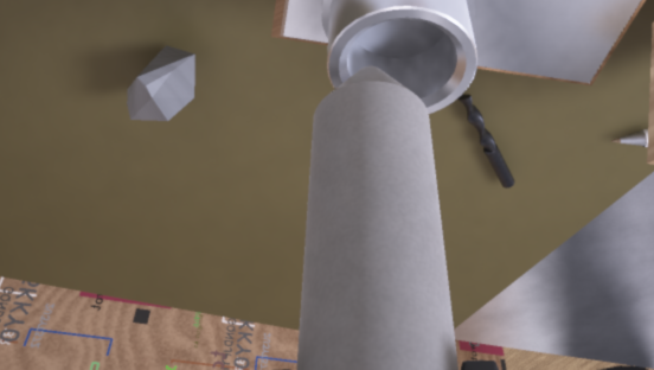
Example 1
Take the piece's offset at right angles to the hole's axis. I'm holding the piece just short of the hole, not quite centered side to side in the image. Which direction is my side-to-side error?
Leftward.
